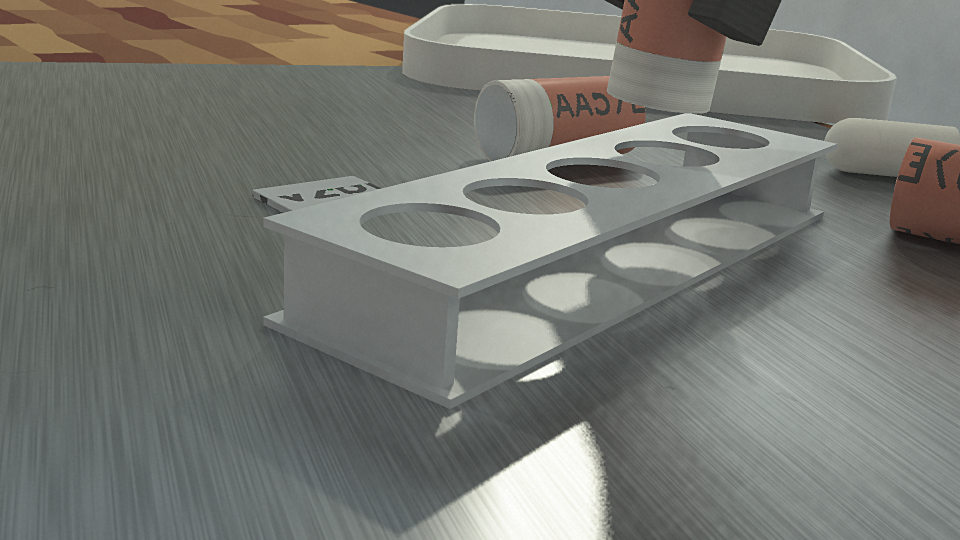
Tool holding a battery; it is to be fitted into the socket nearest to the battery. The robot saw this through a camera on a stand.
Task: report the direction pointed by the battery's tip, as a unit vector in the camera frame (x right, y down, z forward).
[-0.15, 0.93, 0.34]
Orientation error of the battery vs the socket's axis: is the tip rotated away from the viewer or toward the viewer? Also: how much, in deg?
Toward, 1.0°
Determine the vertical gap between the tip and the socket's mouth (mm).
12.6 mm
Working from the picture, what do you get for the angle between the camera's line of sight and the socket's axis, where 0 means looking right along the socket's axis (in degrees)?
77.1°
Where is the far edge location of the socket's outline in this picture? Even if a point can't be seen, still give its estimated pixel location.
(667, 141)
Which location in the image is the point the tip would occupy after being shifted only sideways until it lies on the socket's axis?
(673, 103)
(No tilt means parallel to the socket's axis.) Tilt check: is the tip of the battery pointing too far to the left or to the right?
left
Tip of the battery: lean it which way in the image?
Right
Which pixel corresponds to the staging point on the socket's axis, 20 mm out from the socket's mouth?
(677, 74)
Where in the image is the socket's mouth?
(666, 152)
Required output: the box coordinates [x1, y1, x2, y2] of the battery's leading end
[606, 89, 709, 114]
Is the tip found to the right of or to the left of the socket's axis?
Left
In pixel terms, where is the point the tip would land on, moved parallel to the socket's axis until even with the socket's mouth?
(651, 150)
